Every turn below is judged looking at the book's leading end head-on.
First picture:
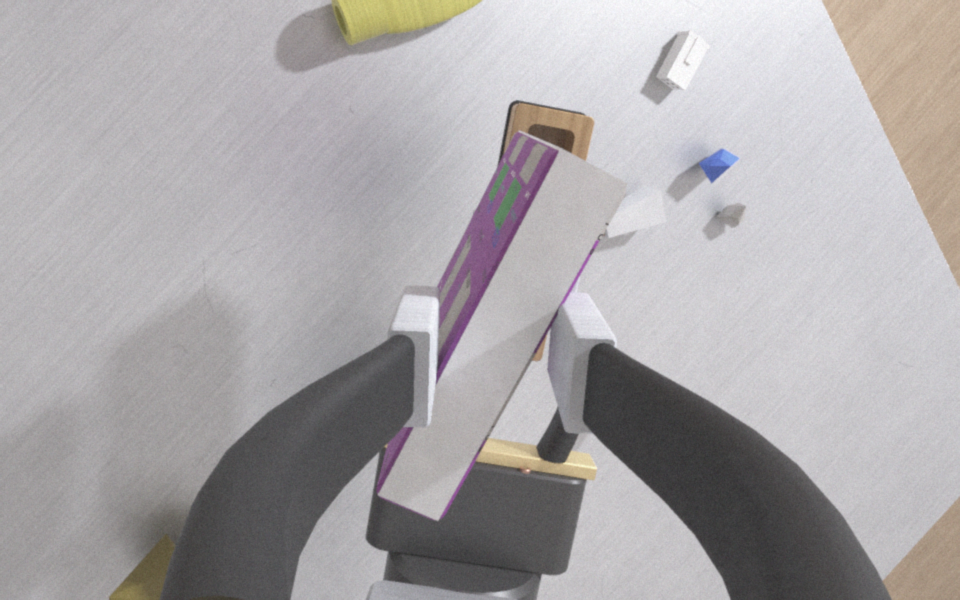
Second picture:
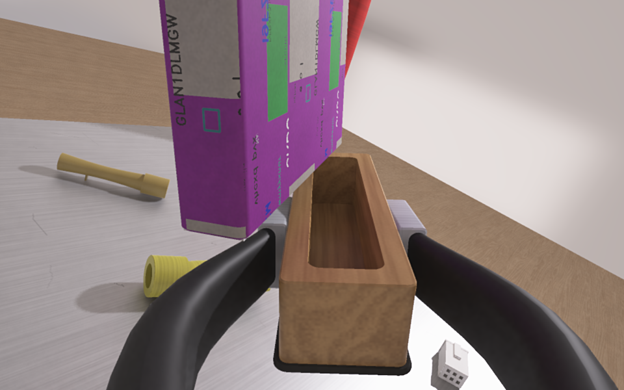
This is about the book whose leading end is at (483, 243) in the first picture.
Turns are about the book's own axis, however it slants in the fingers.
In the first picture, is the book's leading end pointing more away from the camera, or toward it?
away

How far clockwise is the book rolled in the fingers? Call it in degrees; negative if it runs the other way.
-24
